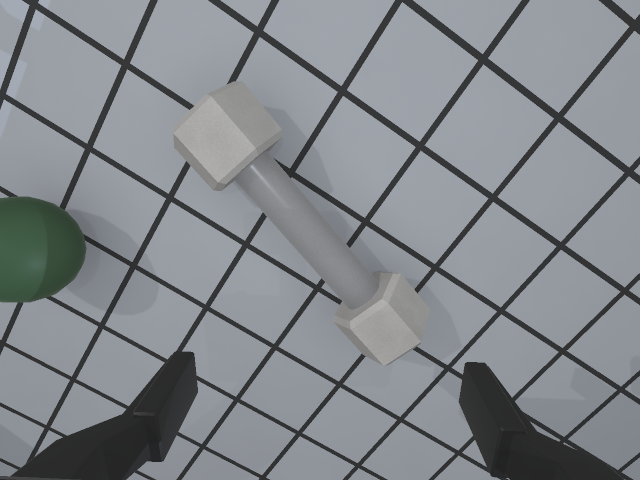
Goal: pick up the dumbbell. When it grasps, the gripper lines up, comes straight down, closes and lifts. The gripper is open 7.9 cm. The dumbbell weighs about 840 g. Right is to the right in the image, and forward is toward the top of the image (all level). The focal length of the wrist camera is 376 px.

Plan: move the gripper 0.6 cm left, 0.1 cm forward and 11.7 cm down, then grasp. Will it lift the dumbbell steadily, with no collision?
No.

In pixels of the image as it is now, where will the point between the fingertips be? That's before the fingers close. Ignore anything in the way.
(320, 247)

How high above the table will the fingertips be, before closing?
1.7 cm

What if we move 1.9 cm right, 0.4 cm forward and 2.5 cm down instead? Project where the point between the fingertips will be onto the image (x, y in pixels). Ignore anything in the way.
(381, 323)

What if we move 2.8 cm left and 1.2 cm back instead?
(237, 407)

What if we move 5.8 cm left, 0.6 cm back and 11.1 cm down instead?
(232, 261)

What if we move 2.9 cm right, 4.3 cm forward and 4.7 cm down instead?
(405, 204)

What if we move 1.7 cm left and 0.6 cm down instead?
(274, 363)

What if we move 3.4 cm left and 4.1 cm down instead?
(245, 309)

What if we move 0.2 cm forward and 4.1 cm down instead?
(329, 305)
